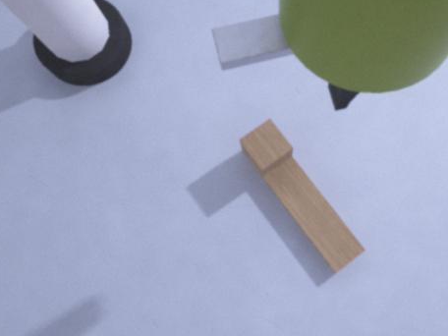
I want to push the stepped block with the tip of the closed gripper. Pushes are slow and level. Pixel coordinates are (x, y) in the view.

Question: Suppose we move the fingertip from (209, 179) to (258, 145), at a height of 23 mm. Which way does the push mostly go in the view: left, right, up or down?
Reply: right

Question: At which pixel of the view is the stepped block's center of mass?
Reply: (290, 182)

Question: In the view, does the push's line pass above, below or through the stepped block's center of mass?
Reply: Above it

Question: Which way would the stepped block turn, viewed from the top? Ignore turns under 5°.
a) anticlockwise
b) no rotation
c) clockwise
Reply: c
